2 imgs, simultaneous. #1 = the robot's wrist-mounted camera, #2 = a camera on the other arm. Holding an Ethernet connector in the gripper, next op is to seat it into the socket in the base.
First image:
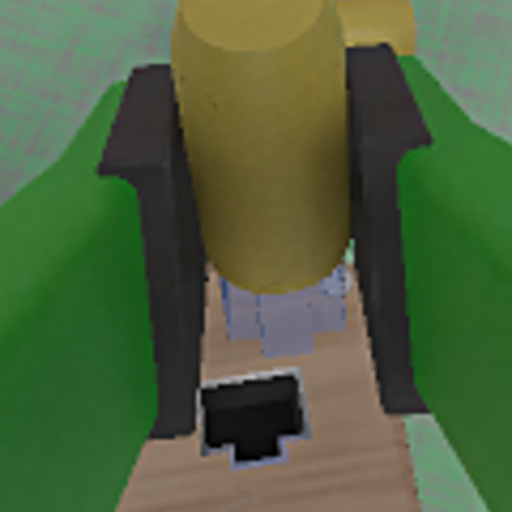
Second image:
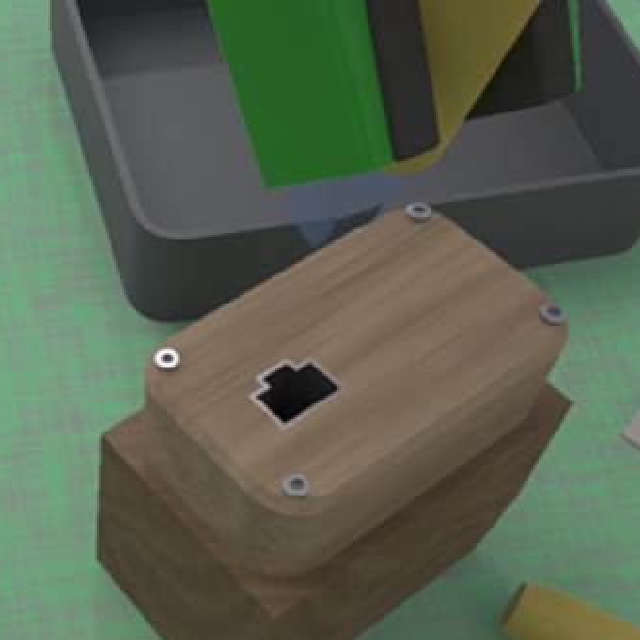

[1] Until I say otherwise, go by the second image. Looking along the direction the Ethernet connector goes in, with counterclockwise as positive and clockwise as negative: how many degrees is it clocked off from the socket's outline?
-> -5°
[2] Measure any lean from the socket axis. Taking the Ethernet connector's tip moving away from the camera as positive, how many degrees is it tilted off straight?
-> 6°
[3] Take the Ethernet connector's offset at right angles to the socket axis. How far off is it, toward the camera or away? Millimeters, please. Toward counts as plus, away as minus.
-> +3.5 mm
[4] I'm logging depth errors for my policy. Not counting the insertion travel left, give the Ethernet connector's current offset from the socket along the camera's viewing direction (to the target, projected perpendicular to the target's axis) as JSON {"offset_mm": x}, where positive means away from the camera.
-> {"offset_mm": -3.5}
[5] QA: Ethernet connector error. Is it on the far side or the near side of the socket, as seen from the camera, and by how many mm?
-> Near side, 3.5 mm
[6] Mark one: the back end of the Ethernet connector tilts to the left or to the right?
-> right
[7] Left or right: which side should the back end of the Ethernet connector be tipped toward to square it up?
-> Left
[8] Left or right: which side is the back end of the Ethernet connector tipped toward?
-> Right
